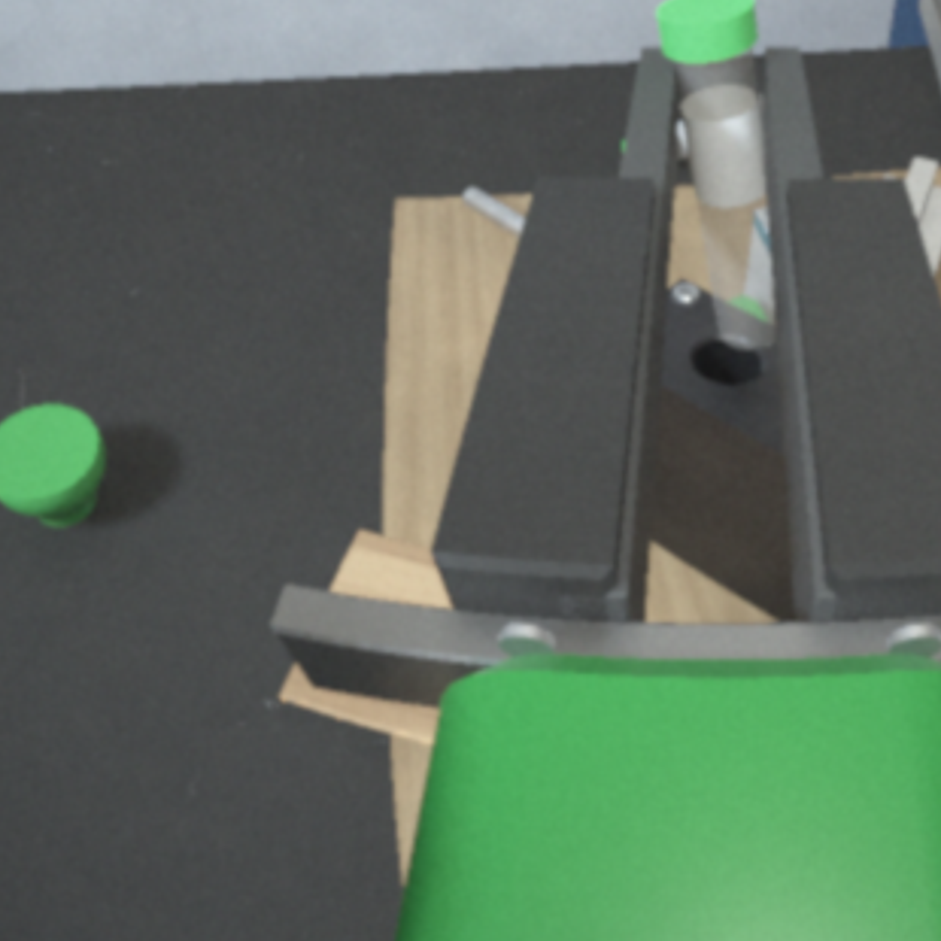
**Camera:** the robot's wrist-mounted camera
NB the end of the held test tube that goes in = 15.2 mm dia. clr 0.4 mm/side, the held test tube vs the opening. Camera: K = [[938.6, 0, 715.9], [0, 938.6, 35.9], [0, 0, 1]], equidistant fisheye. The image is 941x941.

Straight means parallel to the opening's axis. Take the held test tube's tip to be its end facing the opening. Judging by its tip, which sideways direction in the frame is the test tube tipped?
Right

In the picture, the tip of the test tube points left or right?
right

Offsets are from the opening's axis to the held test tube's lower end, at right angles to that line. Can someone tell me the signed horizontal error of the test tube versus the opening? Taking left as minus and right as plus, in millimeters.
+4.9 mm

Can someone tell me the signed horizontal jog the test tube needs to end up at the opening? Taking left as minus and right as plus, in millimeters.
-4.9 mm

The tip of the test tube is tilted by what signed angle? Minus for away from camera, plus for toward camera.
-1.8°

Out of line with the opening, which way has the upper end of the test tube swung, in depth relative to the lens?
Toward the lens

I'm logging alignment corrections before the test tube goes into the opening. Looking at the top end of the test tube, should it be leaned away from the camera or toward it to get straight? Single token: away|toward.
away
